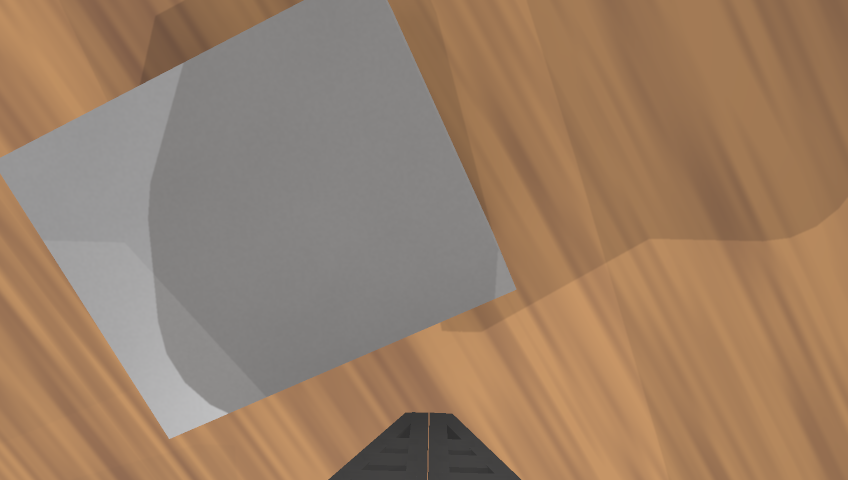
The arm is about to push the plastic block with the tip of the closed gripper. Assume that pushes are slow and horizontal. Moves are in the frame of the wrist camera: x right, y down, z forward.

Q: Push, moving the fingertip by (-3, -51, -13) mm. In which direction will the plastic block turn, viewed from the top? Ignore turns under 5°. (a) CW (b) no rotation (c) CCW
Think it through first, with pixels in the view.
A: The push goes from (428, 433) to (415, 182).
In the view, it goes mostly up.
The center of mass is at (290, 203). Projected to the push's height, it's at (282, 209).
The push's line passes right of the center of mass.
Pushing up, right of the center of mass, turns it counterclockwise.
Answer: c
